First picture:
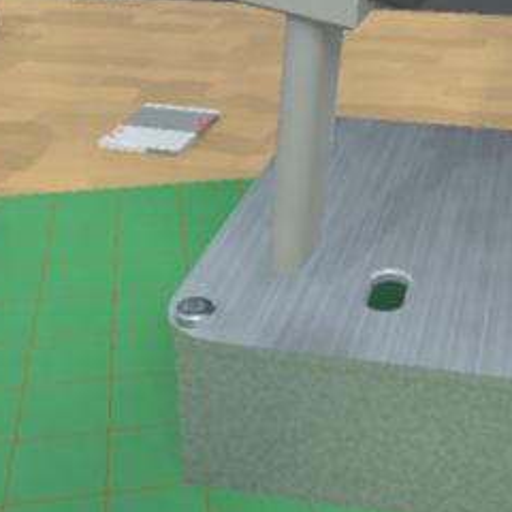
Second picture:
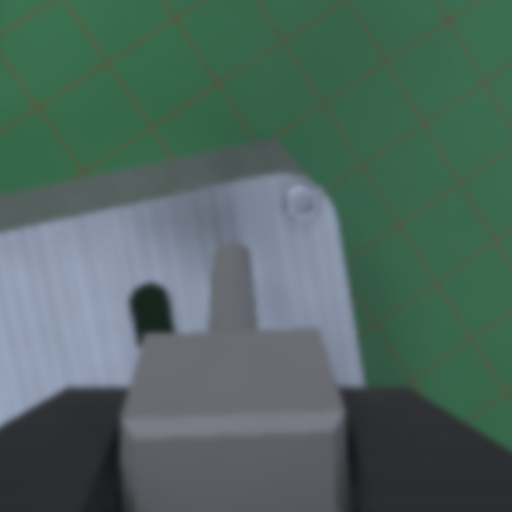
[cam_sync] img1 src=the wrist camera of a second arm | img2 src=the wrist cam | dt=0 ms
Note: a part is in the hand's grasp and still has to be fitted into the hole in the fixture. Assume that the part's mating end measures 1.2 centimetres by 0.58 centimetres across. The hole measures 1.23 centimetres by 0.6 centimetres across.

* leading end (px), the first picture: (294, 250)
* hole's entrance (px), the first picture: (387, 289)
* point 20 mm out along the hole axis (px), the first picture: (389, 173)
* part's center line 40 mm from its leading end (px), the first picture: (316, 10)
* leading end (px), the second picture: (232, 281)
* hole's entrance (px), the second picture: (152, 321)
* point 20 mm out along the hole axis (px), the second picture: (160, 390)
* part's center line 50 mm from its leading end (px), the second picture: (235, 458)
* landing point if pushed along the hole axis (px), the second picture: (223, 256)
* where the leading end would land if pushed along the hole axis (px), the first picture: (295, 306)

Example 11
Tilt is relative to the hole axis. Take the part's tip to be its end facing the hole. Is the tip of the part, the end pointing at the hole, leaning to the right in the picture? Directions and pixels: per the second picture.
Yes

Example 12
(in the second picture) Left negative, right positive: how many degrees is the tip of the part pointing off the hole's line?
7°

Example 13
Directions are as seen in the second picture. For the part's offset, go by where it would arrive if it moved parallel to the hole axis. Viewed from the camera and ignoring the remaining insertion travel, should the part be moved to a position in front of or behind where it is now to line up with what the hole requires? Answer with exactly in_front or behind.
behind

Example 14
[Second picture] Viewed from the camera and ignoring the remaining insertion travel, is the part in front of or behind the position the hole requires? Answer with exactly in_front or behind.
in_front

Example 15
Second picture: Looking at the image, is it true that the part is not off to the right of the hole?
No

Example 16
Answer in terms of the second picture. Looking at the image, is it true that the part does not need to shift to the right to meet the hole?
Yes

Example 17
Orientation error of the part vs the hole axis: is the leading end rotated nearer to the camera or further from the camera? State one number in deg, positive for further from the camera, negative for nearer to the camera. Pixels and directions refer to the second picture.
8

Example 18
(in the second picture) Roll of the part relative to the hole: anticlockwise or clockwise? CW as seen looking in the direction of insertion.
clockwise

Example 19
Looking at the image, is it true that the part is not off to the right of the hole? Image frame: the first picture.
Yes
